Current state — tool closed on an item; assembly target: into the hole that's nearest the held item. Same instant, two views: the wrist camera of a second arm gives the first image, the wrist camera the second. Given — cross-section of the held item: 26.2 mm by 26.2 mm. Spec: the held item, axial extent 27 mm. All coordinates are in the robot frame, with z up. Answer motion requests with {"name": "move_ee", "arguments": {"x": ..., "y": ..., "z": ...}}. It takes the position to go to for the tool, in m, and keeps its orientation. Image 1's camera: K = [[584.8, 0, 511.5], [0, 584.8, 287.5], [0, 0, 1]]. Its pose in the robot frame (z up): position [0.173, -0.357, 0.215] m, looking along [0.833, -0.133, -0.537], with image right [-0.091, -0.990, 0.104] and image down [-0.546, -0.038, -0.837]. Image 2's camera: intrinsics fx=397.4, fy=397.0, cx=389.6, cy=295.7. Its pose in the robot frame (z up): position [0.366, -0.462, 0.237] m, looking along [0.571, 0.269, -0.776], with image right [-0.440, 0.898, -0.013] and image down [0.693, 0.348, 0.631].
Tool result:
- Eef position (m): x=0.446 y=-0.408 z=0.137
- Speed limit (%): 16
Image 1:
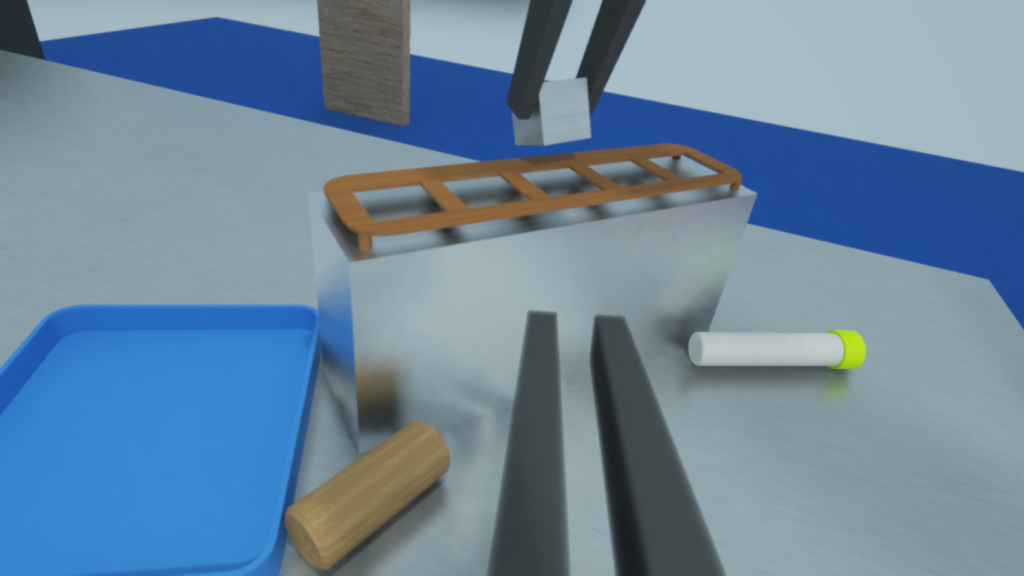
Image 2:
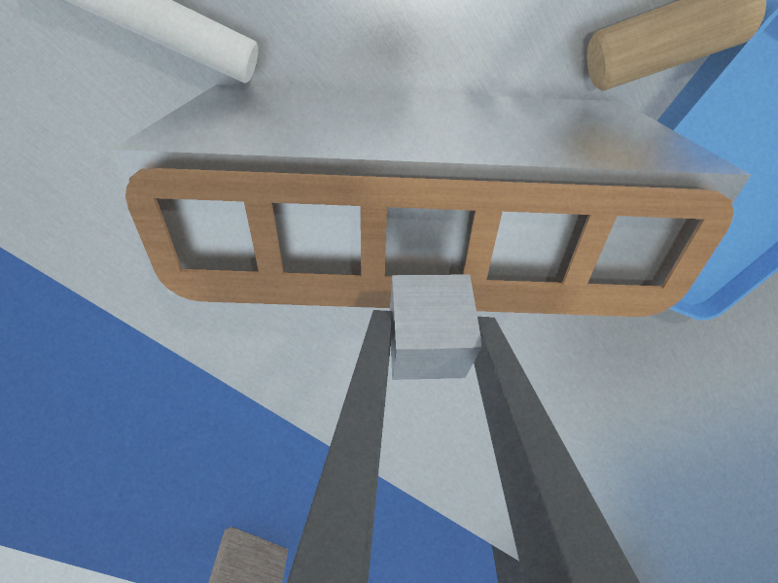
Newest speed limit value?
16%
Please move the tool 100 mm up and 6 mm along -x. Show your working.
Now at x=0.446 y=-0.408 z=0.137
Move by x=-0.006 y=0.000 z=0.100
x: 0.446 - 0.006 = 0.440
y: -0.408 + 0.000 = -0.408
z: 0.137 + 0.100 = 0.237
=> {"name": "move_ee", "arguments": {"x": 0.440, "y": -0.408, "z": 0.237}}
